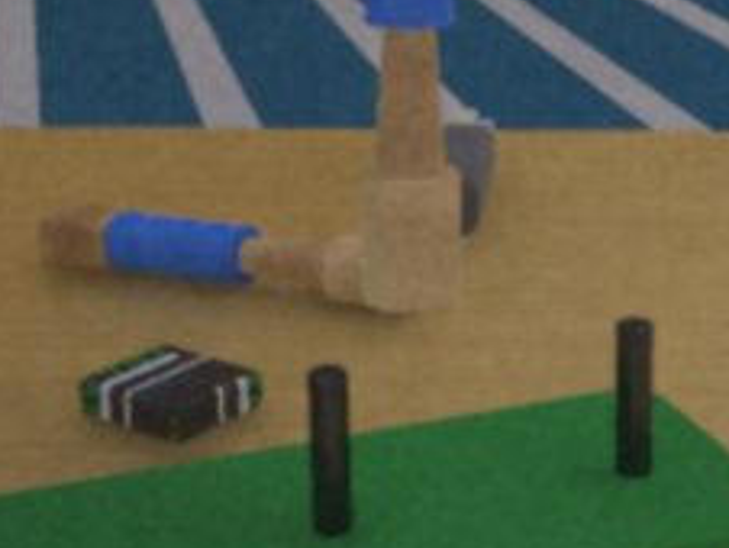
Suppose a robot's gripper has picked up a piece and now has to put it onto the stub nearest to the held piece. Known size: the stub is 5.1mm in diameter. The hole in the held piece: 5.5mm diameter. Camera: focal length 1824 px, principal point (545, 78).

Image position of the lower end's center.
(410, 298)

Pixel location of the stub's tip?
(327, 370)

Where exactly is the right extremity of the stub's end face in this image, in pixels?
(348, 369)

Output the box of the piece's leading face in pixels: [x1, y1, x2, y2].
[362, 284, 459, 313]

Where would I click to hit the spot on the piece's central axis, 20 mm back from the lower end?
(409, 136)

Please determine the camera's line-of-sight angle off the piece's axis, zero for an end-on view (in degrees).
72

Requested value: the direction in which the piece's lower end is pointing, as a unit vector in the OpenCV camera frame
[-0.01, 0.98, 0.19]

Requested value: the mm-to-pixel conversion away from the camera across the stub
3.1

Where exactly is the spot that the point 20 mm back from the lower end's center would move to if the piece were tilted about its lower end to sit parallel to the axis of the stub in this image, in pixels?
(407, 138)

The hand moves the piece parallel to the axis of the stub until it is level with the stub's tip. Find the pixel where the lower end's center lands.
(412, 369)

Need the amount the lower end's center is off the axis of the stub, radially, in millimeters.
10.3

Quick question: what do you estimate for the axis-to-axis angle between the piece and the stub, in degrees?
2
